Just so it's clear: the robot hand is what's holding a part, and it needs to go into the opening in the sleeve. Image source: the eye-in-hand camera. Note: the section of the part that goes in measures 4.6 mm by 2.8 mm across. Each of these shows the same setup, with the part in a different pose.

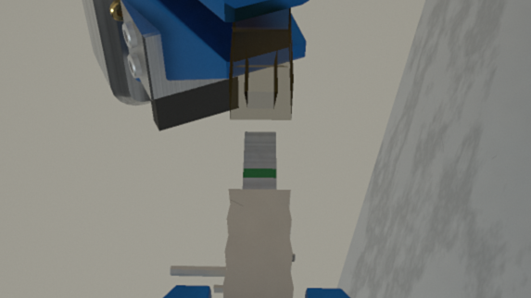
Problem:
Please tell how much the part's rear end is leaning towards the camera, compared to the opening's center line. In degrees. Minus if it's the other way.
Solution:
0.0
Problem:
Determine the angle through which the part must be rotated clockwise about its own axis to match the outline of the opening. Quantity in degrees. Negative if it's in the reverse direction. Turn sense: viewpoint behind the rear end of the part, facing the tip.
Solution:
0.0
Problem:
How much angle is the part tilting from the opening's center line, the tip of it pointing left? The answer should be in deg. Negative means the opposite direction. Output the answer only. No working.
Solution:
0.0
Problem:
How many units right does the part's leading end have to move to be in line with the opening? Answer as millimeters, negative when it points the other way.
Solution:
0.0
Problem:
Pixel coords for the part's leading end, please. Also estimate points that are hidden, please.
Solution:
(260, 138)
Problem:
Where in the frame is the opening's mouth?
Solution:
(260, 100)
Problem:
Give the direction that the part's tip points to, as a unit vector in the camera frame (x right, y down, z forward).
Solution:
[0.04, -0.75, 0.66]

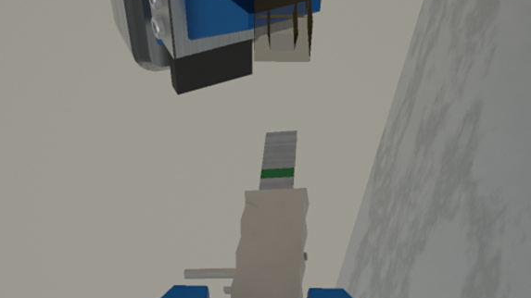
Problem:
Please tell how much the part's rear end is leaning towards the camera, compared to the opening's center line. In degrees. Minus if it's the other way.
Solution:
-0.1
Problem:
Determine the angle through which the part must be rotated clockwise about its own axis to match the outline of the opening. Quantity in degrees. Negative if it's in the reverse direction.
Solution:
10.0
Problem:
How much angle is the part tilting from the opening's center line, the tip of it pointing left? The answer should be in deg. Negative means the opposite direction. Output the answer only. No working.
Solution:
-4.6
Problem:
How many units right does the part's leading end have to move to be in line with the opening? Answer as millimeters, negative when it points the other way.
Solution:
0.3
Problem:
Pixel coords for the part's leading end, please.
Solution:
(282, 138)
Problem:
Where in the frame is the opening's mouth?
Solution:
(282, 42)
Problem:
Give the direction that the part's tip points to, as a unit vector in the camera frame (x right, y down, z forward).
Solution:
[0.13, -0.75, 0.65]

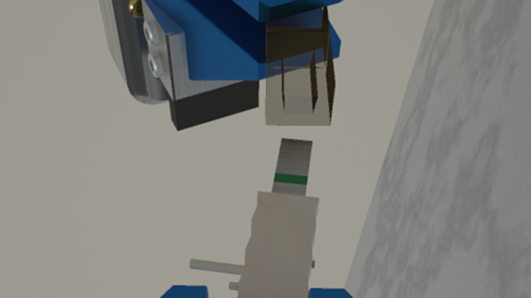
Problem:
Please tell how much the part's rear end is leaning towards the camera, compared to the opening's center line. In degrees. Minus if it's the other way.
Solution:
3.6
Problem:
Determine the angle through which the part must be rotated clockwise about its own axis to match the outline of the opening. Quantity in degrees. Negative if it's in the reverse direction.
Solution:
0.0
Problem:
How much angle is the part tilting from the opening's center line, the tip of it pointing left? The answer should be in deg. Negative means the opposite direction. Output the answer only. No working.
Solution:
-7.3
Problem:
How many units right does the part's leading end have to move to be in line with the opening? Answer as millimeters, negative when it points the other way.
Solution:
0.6
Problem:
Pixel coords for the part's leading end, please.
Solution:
(296, 146)
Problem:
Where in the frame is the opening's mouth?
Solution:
(299, 105)
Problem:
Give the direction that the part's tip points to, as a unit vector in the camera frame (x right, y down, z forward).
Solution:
[0.18, -0.72, 0.68]

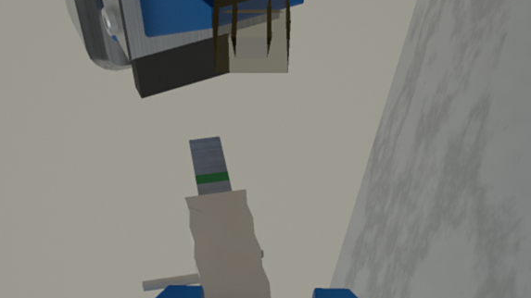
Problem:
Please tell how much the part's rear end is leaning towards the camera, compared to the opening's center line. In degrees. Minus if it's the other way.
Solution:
4.0
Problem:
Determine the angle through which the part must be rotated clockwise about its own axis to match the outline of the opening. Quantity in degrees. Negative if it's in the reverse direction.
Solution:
0.0
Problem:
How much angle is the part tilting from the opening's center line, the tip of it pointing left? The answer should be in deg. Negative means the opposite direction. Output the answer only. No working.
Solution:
10.7
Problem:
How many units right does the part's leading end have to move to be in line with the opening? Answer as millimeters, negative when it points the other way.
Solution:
5.7
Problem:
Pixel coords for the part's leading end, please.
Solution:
(204, 144)
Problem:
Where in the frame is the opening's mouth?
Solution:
(251, 48)
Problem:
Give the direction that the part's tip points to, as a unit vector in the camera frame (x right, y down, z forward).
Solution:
[-0.15, -0.72, 0.68]

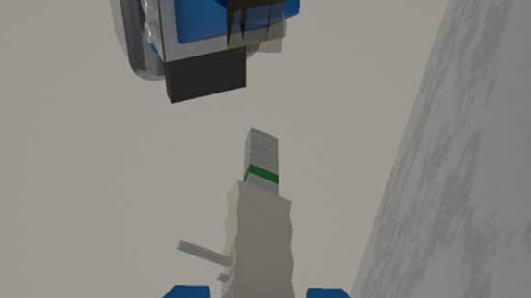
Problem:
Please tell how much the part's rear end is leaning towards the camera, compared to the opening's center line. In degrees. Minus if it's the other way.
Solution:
-4.0
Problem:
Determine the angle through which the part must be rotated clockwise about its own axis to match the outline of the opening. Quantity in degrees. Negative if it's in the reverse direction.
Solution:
-29.1
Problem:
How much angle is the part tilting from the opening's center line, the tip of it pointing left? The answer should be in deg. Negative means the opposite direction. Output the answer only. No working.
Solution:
3.1
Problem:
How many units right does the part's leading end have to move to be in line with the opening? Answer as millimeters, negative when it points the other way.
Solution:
-2.8
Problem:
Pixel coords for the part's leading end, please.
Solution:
(260, 138)
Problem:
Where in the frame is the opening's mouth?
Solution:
(254, 32)
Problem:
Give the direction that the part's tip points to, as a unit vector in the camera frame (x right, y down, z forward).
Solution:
[0.04, -0.75, 0.66]

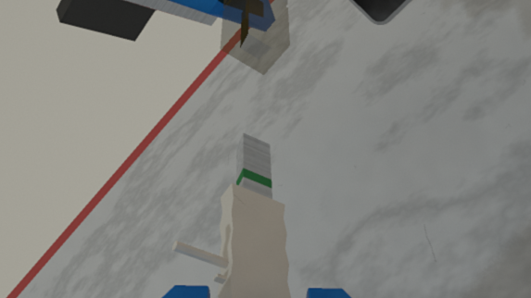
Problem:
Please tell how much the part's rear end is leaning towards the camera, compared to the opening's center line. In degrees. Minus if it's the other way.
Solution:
1.6
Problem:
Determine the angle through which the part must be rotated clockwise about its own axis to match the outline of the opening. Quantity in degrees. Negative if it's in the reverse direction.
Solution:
5.6
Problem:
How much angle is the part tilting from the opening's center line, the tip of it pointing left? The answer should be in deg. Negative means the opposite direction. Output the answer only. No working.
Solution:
1.3
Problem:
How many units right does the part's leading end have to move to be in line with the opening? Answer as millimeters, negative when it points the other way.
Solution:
0.3
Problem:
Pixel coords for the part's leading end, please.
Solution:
(251, 144)
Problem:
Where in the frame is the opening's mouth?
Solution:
(254, 47)
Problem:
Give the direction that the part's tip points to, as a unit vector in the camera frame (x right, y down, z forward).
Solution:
[0.02, -0.73, 0.69]

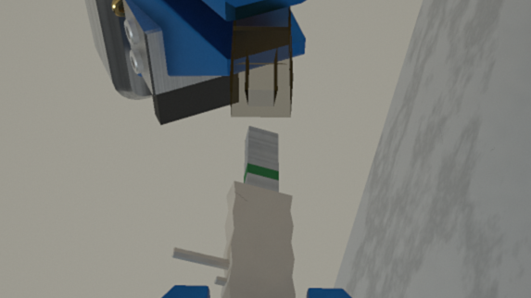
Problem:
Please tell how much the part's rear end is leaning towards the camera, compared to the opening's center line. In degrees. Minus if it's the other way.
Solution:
0.0
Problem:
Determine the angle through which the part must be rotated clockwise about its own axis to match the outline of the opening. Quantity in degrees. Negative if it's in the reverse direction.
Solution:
-19.8
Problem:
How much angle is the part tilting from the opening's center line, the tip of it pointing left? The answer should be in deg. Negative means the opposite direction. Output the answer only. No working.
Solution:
0.0
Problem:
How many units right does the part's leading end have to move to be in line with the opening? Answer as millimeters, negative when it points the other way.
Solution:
0.0
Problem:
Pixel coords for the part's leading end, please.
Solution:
(260, 135)
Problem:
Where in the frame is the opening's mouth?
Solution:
(261, 98)
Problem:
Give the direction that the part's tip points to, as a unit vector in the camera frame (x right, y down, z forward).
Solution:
[0.04, -0.76, 0.65]

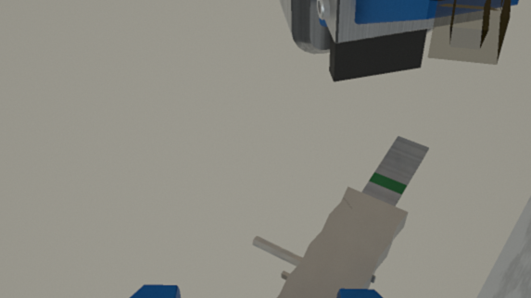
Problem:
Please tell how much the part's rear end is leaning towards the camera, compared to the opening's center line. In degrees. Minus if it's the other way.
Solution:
-0.7
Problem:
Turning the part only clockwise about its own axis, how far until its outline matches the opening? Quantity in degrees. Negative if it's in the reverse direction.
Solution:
-3.4
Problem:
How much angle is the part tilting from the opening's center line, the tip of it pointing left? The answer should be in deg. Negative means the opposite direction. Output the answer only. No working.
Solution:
-15.6
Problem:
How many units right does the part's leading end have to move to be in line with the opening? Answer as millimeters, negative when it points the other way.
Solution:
5.1
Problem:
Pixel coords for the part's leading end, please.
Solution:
(412, 148)
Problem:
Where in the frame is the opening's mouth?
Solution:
(466, 38)
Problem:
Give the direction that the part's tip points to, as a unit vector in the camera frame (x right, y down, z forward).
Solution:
[0.54, -0.69, 0.49]
